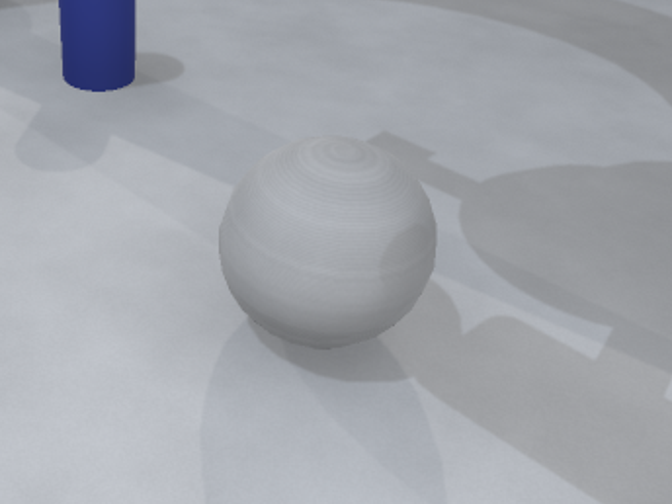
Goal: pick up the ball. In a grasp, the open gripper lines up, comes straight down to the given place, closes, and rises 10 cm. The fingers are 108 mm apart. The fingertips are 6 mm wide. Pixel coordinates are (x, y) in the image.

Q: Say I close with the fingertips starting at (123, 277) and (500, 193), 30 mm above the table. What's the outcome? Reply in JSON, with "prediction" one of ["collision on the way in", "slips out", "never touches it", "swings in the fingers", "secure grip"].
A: {"prediction": "secure grip"}
